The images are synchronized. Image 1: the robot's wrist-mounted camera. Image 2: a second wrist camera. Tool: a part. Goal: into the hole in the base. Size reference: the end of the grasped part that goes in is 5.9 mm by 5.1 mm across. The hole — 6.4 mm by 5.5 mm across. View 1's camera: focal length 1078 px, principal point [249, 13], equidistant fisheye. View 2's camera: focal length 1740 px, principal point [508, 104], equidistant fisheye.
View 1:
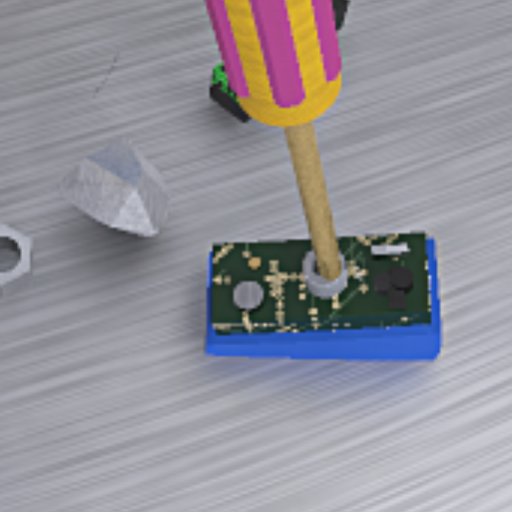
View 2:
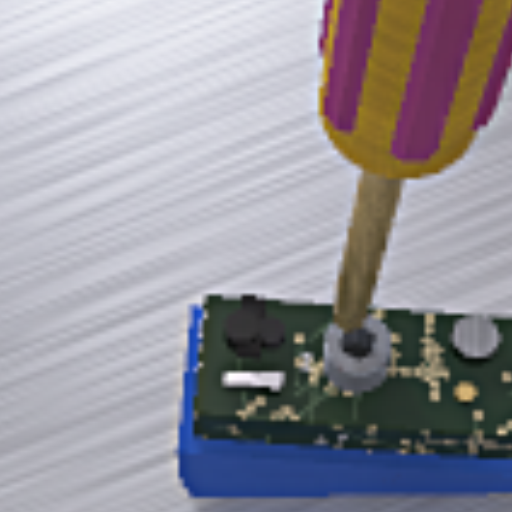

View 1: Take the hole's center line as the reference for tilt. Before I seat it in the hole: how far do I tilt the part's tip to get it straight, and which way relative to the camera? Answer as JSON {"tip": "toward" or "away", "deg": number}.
{"tip": "away", "deg": 5}
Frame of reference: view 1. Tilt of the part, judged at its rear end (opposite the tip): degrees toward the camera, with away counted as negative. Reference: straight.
-5°
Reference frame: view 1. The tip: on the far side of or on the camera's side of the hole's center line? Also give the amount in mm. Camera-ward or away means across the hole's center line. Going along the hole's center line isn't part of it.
Camera's side, 3.2 mm
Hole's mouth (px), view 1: [323, 265]
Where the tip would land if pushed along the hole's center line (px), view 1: [331, 276]
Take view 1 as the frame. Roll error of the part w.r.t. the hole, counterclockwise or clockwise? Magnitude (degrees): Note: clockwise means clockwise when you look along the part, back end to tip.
Unclear from this view: somewhere between 4° clockwise and 28° counterclockwise. A closer look or another angle would help.
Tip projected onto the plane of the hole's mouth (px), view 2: [347, 325]
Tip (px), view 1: [331, 271]
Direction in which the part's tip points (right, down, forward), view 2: [-0.17, 0.45, 0.88]
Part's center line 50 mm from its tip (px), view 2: [379, 188]
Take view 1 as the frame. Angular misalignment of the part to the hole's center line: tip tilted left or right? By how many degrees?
Right, 1°
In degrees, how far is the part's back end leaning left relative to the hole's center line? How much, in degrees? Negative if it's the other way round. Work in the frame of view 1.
+1
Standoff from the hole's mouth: 3.2 mm
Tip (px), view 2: [348, 316]
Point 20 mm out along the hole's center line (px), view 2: [366, 288]
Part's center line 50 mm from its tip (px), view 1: [305, 157]
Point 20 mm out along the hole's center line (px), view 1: [317, 231]
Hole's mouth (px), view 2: [358, 342]
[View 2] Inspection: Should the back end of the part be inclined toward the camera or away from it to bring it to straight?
The back end should be inclined 5° away from the camera.
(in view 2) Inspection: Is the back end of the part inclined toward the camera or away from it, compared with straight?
The back end is inclined 5° toward the camera.
